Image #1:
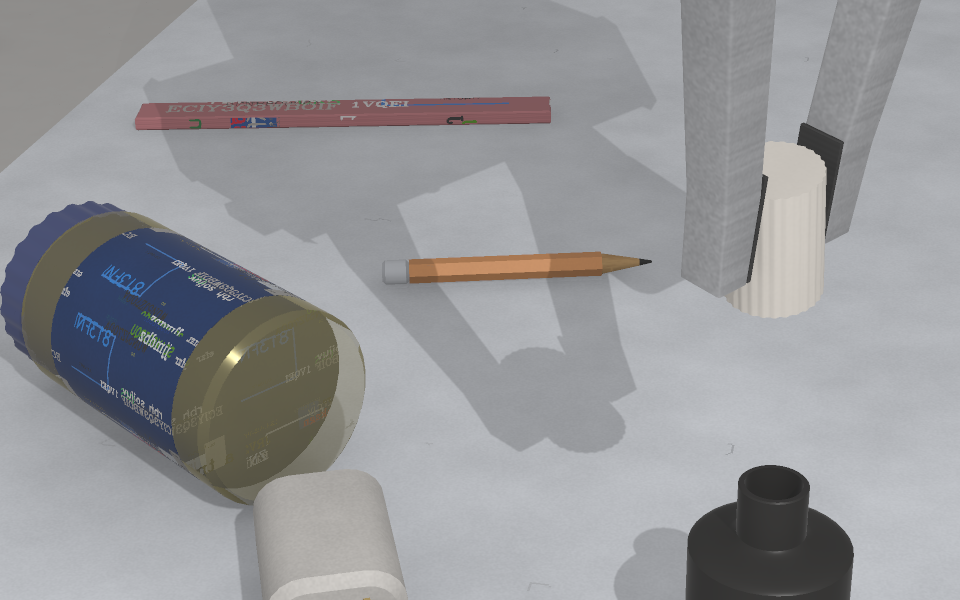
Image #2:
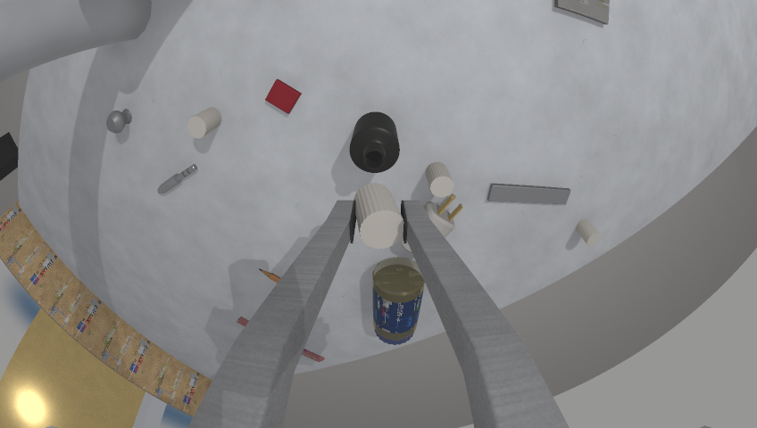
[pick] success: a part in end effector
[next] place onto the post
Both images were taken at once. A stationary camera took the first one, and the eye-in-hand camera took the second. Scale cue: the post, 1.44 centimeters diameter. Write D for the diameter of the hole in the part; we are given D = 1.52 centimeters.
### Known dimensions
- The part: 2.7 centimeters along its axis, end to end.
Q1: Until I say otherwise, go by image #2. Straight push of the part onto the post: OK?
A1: No. Swing the part's tail end 10 deg left and 5 deg away from the camera, pivoting on its leading end. Move the part 3.1 mm toward the camera. Then guide it straight on.
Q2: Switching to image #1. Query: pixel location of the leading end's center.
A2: (772, 287)
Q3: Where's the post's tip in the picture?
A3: (773, 483)
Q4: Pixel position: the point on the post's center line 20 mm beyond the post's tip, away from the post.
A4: (779, 398)
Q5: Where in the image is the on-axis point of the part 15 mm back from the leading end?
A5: (772, 223)
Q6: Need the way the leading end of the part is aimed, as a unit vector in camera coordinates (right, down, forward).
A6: [0.10, 0.79, 0.60]
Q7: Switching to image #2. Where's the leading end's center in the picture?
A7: (372, 200)
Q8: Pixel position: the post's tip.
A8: (374, 159)
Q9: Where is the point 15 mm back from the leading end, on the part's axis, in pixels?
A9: (377, 215)
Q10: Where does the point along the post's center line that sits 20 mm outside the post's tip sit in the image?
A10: (373, 173)
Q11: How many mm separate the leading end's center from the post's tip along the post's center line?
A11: 43.7 mm
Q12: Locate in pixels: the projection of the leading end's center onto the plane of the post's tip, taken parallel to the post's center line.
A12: (374, 164)
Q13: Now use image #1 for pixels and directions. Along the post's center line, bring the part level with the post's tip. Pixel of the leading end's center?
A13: (761, 477)
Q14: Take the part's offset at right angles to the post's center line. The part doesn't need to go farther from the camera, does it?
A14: No, it doesn't.
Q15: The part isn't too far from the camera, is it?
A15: Yes, it is.
